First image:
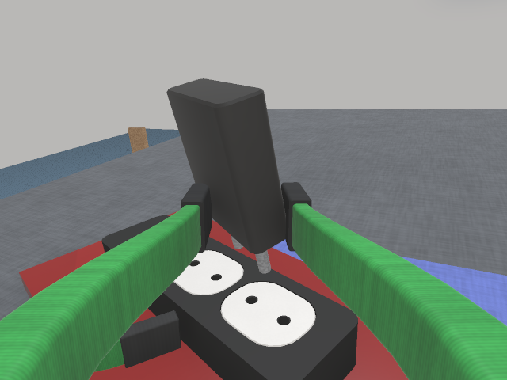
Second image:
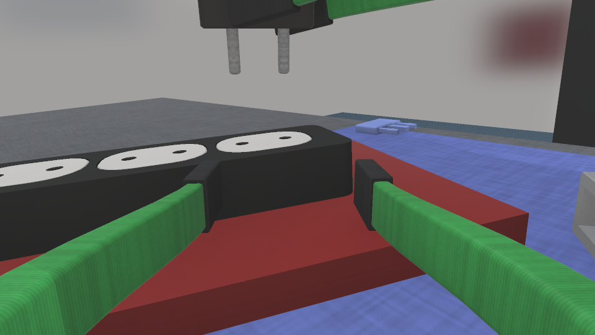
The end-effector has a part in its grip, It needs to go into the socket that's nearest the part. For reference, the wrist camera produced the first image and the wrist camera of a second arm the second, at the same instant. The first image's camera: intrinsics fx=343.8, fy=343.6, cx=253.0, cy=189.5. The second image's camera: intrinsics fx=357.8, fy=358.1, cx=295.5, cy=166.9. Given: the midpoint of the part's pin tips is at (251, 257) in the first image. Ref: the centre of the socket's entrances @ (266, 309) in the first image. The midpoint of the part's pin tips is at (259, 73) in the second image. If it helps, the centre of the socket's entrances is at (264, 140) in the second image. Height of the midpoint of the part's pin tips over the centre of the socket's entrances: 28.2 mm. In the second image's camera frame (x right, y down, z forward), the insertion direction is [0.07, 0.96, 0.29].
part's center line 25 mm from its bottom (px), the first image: (237, 203)
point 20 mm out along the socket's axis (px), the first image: (264, 269)
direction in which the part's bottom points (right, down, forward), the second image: [-0.01, 0.89, 0.45]
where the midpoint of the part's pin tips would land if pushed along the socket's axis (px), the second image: (266, 143)
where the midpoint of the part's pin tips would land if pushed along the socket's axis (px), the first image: (256, 316)
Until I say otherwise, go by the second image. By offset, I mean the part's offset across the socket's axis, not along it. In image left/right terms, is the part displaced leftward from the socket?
No
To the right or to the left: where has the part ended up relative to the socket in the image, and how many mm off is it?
To the right, 0.8 mm
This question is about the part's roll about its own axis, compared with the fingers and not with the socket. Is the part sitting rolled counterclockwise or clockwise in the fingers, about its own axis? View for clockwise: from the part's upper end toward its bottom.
counterclockwise
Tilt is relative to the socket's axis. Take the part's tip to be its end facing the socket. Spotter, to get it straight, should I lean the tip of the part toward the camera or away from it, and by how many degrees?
Toward the camera, 11°
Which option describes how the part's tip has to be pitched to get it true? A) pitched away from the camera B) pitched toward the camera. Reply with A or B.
B
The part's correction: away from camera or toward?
Away from the camera.
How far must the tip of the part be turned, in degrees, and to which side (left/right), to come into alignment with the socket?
3 degrees, right
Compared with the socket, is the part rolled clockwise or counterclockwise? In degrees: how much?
12° clockwise
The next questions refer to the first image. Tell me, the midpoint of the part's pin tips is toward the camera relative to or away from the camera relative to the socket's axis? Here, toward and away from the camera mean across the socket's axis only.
toward
